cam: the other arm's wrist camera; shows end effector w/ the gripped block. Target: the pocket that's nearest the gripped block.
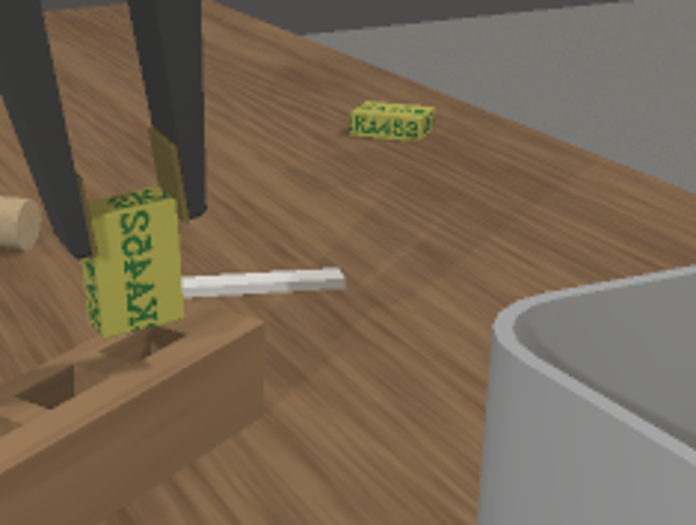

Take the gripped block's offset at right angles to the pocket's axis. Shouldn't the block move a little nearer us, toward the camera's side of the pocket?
No

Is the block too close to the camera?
Yes.

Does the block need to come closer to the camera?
No.

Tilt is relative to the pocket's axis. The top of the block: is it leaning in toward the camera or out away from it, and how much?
In toward the camera, 4 degrees

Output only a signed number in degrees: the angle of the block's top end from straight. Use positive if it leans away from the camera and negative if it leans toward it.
-4

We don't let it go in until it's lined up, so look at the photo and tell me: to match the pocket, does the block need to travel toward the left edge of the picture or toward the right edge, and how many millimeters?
Toward the right edge, 1.3 mm

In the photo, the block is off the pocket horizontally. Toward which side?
The left side

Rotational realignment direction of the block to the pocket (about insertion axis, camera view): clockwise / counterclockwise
counterclockwise

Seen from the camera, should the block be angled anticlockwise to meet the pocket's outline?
Yes

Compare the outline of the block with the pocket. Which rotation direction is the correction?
Counterclockwise

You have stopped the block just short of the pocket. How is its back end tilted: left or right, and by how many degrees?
Left, 4°

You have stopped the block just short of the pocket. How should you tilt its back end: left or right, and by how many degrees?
Right, 4°
